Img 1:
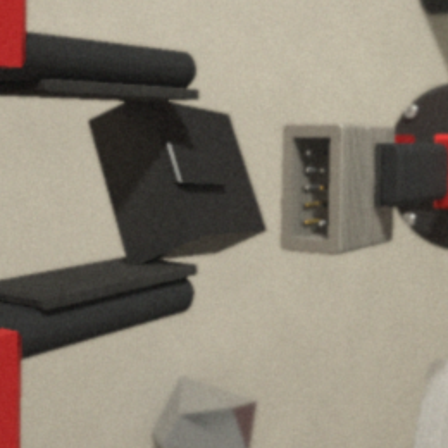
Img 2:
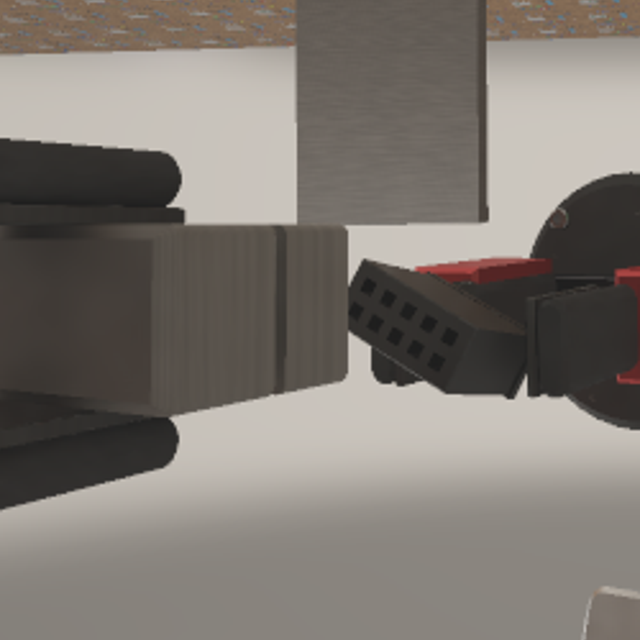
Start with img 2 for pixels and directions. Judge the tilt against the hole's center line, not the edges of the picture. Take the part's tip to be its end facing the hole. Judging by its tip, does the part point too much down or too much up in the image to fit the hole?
up
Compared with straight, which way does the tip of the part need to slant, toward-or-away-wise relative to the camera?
Away from the camera
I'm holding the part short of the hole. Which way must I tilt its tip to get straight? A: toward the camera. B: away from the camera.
B
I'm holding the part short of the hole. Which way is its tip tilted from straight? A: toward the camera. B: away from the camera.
A
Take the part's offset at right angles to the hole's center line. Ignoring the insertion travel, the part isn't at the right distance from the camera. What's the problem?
It's too far from the camera.
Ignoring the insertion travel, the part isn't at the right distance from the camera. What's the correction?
Bring it closer to the camera.
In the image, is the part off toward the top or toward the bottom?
Bottom
